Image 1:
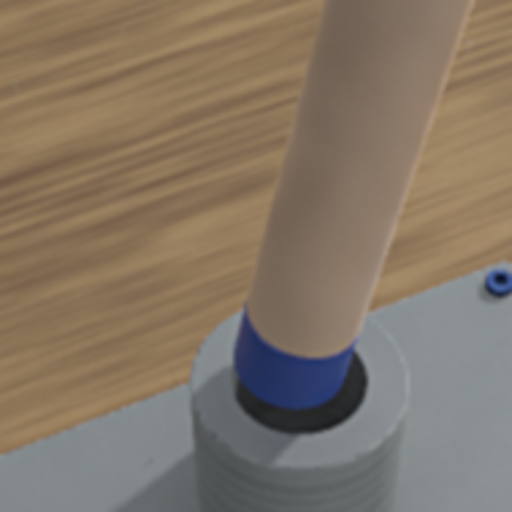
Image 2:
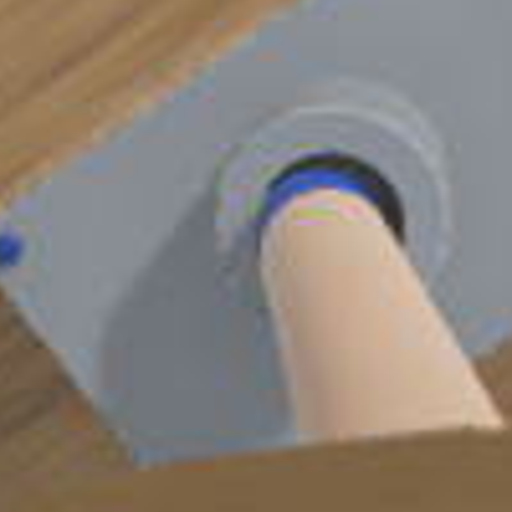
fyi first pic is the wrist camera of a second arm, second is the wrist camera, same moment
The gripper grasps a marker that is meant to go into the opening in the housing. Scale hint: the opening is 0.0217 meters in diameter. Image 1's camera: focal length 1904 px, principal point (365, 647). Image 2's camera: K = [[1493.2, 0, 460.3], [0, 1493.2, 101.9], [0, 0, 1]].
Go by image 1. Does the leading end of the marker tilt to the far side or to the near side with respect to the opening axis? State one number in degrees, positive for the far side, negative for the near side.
+0.2
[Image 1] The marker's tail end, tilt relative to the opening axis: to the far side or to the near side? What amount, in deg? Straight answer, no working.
near side, 0.2°
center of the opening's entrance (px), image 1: (299, 380)
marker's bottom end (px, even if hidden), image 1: (287, 366)
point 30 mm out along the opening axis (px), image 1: (302, 248)
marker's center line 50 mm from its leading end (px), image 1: (357, 135)
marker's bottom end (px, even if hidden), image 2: (316, 229)
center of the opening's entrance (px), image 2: (331, 224)
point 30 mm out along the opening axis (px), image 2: (313, 285)
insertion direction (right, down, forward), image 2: [-0.01, -0.18, 0.98]
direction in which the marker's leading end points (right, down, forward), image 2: [-0.19, -0.16, 0.97]
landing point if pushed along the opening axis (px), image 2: (318, 224)
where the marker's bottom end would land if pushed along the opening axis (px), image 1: (287, 378)
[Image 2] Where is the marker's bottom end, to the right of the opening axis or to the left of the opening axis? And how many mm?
left, 1.9 mm
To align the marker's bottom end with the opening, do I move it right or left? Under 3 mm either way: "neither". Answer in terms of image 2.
neither
